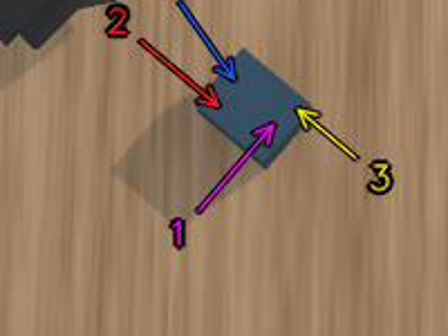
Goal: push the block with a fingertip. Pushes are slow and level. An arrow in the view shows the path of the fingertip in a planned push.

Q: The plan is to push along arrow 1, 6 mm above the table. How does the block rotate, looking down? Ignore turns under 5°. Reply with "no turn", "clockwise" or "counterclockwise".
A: counterclockwise
